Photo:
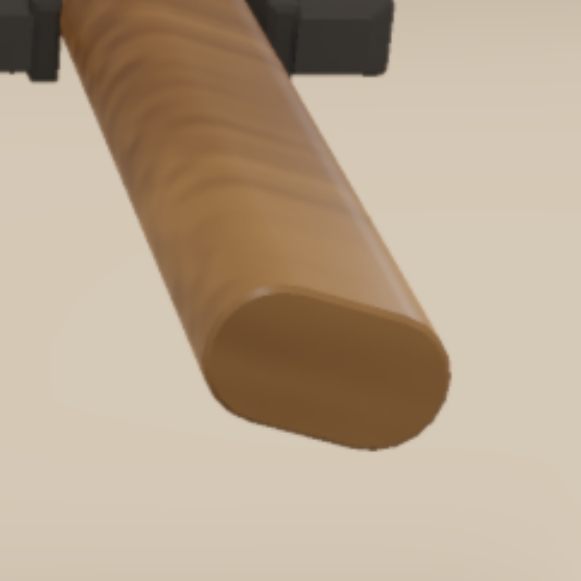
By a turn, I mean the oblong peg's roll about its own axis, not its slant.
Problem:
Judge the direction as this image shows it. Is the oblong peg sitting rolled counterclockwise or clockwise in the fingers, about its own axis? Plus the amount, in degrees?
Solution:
16 degrees clockwise
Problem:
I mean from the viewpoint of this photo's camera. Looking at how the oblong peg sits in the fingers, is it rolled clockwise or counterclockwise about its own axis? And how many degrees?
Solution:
16 degrees clockwise
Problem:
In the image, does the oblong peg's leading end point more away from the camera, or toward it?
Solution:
toward
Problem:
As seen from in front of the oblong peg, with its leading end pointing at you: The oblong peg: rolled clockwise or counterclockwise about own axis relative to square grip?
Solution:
clockwise
